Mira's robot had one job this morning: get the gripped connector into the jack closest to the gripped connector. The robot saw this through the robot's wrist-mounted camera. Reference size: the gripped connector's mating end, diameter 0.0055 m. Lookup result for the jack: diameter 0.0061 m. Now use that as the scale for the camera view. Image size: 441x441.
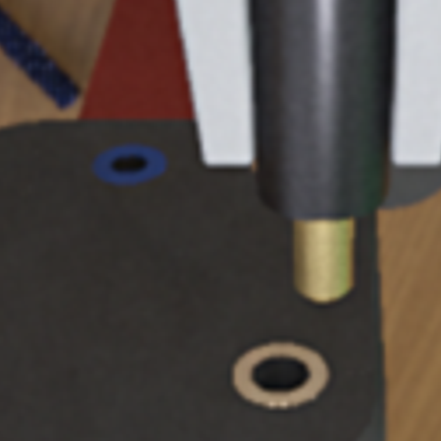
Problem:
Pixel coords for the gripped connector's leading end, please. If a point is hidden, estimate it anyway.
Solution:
(323, 289)

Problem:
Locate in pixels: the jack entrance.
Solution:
(280, 374)

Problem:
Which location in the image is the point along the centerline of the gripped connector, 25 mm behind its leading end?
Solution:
(322, 35)

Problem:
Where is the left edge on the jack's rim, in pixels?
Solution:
(249, 375)

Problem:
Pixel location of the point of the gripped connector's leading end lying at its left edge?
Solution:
(303, 289)

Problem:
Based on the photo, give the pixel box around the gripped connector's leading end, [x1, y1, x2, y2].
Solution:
[303, 278, 342, 300]

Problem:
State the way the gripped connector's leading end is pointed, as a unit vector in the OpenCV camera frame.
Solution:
[0.00, 0.74, 0.67]

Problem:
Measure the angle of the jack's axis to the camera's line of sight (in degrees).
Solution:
50 degrees

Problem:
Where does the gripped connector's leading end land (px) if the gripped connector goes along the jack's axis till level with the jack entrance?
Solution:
(323, 352)

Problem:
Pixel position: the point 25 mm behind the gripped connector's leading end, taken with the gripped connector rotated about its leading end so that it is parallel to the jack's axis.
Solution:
(321, 40)

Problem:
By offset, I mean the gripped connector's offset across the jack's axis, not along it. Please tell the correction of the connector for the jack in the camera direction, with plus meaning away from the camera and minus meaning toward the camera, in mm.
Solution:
-3 mm

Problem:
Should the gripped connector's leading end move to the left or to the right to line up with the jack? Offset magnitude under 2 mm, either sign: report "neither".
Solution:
left

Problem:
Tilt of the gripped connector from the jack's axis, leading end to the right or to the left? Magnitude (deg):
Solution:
0 degrees
